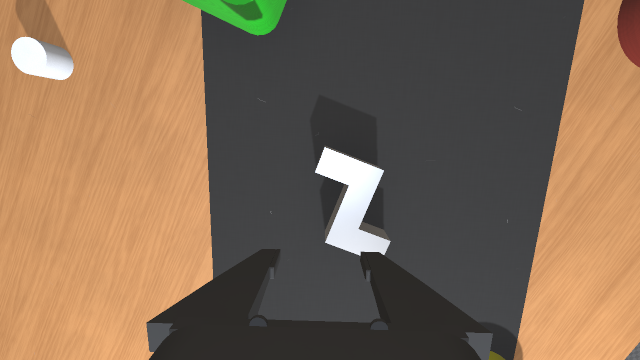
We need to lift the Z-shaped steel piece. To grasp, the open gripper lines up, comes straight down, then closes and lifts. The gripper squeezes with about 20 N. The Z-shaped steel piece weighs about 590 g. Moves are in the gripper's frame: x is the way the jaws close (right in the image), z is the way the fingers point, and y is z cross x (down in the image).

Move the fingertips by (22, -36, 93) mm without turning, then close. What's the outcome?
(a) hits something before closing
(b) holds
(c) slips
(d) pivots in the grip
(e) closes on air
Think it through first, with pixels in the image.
Open fingertips: (324, 164) and (373, 165)
Their height above the table: 14 mm
Way in: a finger hits the Z-shaped steel piece at (376, 167).
Answer: a
